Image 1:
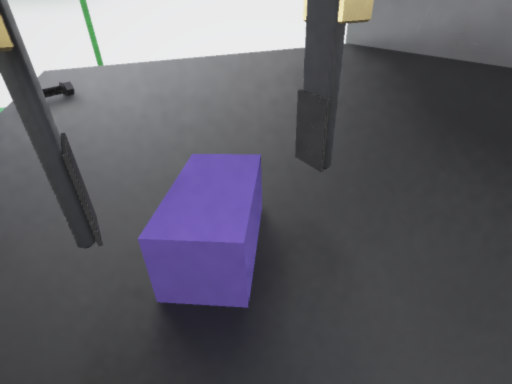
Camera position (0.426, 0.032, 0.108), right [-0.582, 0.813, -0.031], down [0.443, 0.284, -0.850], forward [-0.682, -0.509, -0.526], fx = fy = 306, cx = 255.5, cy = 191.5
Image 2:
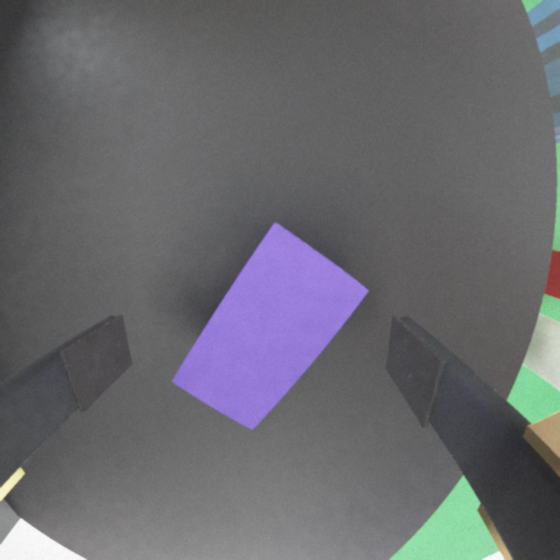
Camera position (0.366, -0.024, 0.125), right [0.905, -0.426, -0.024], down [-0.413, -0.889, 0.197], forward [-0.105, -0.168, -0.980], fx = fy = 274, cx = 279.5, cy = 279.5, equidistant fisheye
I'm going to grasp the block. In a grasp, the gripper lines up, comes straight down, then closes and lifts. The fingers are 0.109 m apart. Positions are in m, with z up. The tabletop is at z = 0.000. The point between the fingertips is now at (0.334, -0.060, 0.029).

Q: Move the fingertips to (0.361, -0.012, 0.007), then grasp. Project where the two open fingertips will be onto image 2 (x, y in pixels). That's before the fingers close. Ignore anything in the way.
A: (148, 211) and (387, 205)

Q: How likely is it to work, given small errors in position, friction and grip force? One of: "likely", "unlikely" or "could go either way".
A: unlikely

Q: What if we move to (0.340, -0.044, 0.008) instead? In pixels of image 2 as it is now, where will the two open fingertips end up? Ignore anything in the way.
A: (142, 291) and (373, 290)

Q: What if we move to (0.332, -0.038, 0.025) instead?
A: (106, 295) and (363, 294)
